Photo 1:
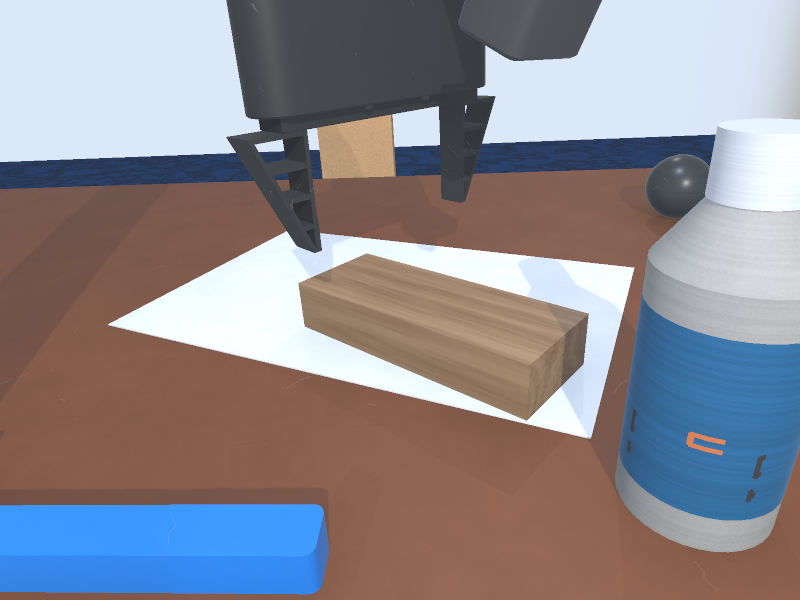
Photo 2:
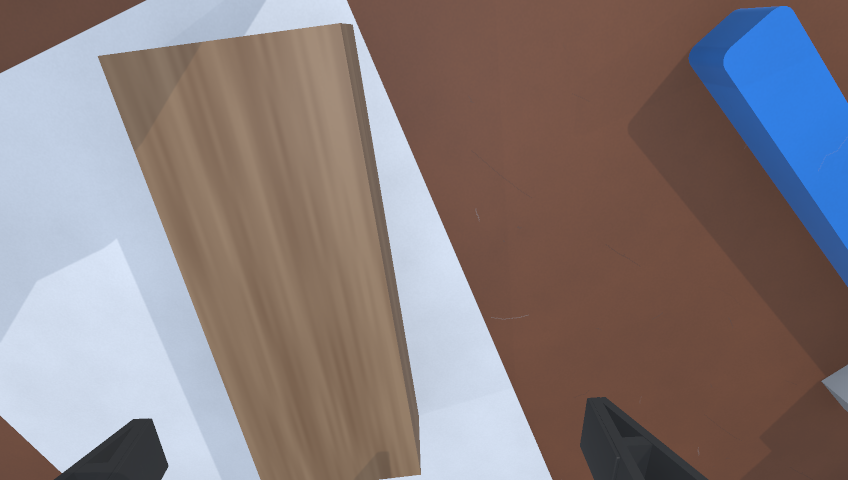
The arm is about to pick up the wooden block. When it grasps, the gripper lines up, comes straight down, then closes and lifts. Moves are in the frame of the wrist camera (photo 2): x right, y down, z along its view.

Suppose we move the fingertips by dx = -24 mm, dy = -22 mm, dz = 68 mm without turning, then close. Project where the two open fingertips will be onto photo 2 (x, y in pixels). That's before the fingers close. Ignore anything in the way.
(199, 299) and (453, 289)

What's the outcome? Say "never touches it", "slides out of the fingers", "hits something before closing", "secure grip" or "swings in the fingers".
secure grip

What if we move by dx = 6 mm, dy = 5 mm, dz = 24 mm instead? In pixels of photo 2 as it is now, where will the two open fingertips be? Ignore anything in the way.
(233, 424) and (575, 408)

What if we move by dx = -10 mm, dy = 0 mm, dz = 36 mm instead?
(194, 389) and (507, 375)
